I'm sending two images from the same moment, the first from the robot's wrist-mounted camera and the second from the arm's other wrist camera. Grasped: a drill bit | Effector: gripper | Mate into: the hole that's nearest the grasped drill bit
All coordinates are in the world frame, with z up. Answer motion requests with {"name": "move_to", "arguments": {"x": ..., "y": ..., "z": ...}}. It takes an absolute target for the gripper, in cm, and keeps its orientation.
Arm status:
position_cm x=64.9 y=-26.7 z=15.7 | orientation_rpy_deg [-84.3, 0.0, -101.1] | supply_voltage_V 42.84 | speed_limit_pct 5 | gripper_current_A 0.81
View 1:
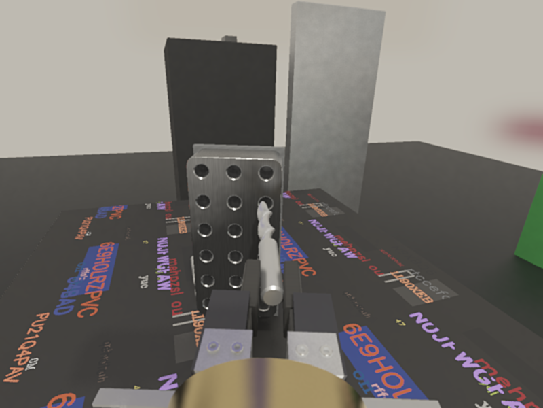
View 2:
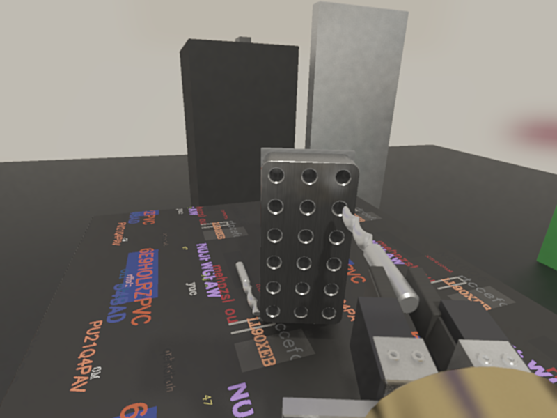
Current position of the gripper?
x=64.9 y=-26.7 z=15.7
